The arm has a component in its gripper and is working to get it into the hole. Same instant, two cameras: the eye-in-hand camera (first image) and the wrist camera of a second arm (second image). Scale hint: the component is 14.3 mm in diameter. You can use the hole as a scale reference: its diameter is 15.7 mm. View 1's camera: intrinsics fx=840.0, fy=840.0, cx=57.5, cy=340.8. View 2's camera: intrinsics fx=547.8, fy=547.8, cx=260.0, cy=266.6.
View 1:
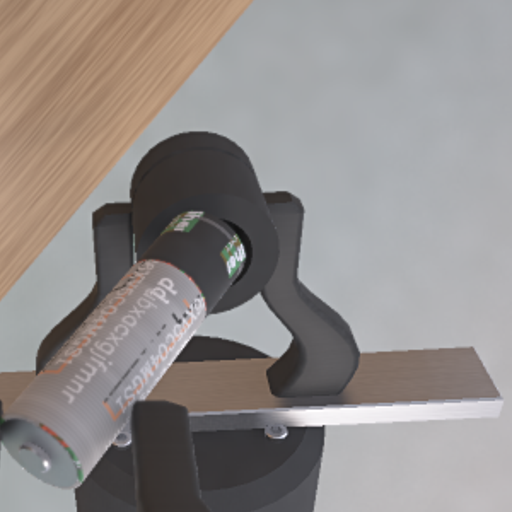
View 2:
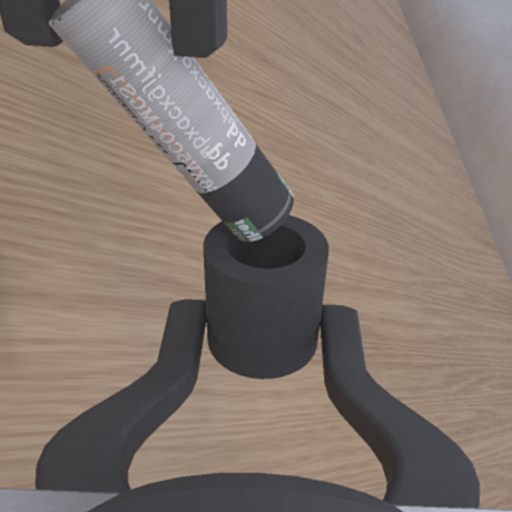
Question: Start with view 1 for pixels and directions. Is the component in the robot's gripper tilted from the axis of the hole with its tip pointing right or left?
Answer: right
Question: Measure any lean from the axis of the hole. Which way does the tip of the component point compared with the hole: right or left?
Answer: Right
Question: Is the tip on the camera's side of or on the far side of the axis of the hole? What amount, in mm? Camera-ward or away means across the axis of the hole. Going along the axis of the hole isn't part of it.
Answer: camera's side, 4.7 mm
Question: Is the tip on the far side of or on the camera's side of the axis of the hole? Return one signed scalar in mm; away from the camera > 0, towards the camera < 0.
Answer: -4.7
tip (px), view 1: (206, 245)
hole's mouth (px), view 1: (207, 257)
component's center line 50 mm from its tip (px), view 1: (37, 453)
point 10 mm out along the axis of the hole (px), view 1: (214, 289)
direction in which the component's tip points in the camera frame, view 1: [0.56, -0.63, 0.54]
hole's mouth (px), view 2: (266, 244)
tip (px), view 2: (264, 215)
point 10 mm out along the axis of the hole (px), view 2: (267, 200)
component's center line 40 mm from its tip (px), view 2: (129, 47)
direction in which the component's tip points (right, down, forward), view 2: [0.53, 0.60, 0.59]
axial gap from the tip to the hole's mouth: 3.9 mm
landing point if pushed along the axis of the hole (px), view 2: (263, 231)
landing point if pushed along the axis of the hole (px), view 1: (204, 234)
